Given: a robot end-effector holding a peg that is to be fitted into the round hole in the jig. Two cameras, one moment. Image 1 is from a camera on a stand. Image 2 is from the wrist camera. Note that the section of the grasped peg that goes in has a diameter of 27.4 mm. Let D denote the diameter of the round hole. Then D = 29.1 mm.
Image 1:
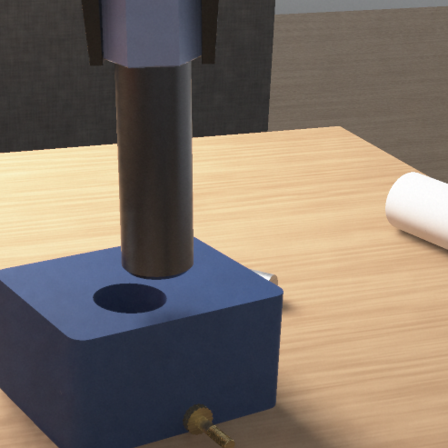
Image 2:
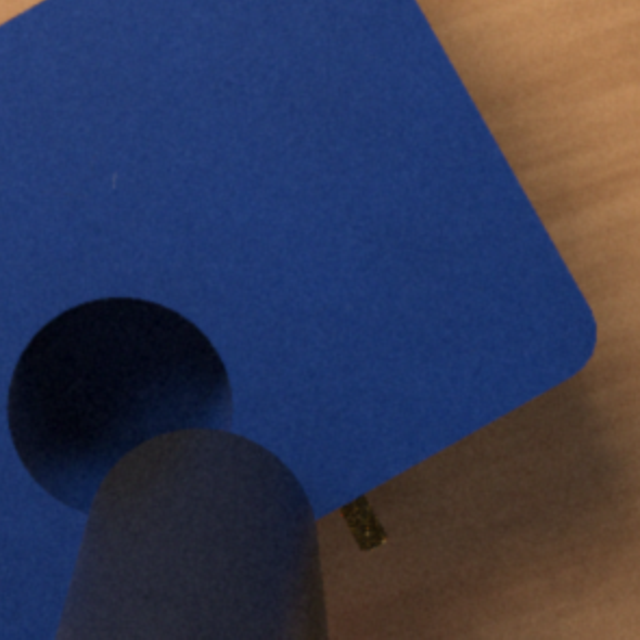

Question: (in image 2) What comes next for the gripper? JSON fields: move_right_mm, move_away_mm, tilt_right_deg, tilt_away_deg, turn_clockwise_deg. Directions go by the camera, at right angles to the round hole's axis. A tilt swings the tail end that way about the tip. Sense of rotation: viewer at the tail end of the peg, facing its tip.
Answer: {"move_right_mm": -10.5, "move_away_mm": -9.8, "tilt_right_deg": 3, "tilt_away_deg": 0, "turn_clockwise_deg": 0}
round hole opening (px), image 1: [129, 297]
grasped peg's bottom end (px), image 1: [157, 267]
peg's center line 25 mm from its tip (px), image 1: [156, 205]
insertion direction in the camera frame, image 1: [-0.01, 0.94, 0.35]
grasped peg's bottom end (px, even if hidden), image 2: [201, 536]
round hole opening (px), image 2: [120, 408]
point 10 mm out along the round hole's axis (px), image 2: [117, 433]
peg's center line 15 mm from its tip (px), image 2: [197, 588]
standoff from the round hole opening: 17 mm
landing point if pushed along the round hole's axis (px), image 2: [199, 485]
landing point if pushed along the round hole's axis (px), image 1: [156, 309]
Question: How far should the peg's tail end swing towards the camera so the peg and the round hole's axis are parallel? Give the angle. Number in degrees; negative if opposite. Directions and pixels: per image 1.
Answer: 0.1
